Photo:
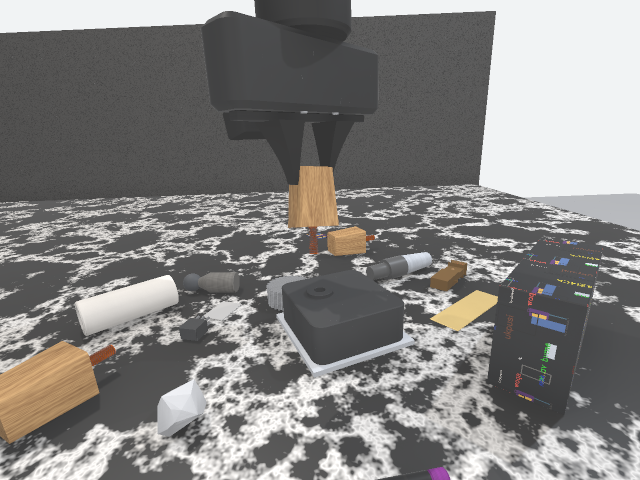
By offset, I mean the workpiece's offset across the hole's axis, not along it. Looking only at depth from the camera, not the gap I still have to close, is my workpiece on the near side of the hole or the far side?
It's on the far side.
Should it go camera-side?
Yes.
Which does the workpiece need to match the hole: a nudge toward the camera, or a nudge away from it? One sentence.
It needs a nudge toward the camera.
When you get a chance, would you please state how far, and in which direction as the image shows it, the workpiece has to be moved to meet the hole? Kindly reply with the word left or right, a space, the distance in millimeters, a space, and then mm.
right 3.3 mm
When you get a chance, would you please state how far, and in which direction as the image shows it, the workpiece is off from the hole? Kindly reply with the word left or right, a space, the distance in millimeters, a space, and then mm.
left 3.3 mm
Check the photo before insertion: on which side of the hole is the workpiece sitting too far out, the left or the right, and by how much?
The left, 3.3 mm
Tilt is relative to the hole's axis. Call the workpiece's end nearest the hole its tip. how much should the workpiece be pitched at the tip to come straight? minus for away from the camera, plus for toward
-15°
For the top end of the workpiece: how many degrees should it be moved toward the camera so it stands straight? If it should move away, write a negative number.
+15°
